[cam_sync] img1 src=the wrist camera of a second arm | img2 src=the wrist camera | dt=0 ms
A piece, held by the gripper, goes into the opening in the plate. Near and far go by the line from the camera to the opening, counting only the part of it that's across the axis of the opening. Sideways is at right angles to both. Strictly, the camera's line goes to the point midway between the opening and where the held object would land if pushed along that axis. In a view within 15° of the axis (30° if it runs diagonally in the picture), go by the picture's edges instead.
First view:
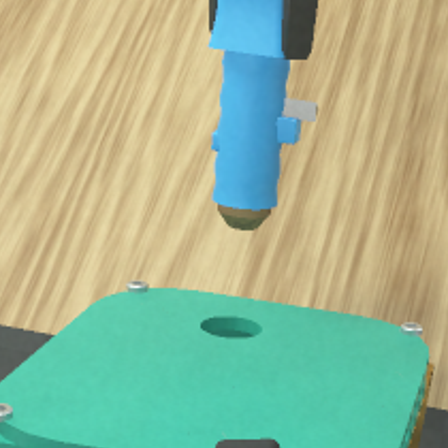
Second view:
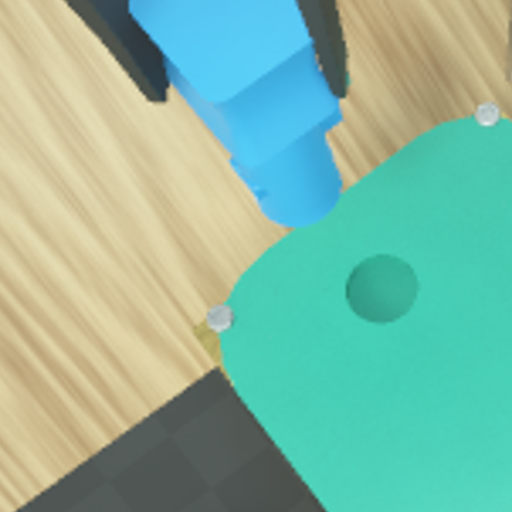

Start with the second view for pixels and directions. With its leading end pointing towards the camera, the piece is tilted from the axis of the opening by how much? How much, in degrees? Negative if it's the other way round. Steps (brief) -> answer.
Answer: Leading end at (305, 201)
50 mm back along its center line: (231, 39)
If it were straight, that would be at (233, 42)
The difference has a component of 3.1 px away from the camera
At about 6.6 px/mm, that's 3.1 / 6.6 = 0.5 mm
Its tail end leans asin(0.5 / 50) = 1° that way, so its leading end points towards the camera
So: +1
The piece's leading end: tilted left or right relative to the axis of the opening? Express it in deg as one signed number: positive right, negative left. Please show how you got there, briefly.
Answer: Leading end at (305, 201)
50 mm back along its center line: (231, 39)
If it were straight, that would be at (233, 42)
The difference has a component of 1.2 px left
At about 7.99 px/mm, that's 1.2 / 7.99 = 0.2 mm
Its tail end leans asin(0.2 / 50) = 0° that way
So: 0
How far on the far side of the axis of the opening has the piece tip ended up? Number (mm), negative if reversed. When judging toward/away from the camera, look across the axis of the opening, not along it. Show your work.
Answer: The second view: leading end at (305, 201), opening at (381, 288)
The first view: leading end at (242, 226), opening at (231, 327)
Let g be the gap along the axis, d the offset away from the second view's camera, and s the offset to the right in the second view
s ≈ -6.5 mm
In the second view it looks 18.1 mm out along the axis: 0.35 g + 0.93 d + 0.04 s = 18.1
In the first view it looks 22.0 mm out along the axis: 0.94 g + 0.3 d - 0.17 s = 22.0
Solving: g = 18.1 mm, d = 12.9 mm
So: +12.9
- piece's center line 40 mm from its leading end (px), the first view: (258, 40)
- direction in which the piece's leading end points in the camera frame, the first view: [-0.12, 0.95, 0.30]
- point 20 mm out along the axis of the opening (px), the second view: (367, 247)
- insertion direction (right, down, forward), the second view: [0.03, 0.41, 0.91]
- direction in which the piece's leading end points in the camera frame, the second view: [0.04, 0.42, 0.91]
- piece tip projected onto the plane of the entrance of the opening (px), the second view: (323, 241)
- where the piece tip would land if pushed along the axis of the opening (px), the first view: (236, 304)
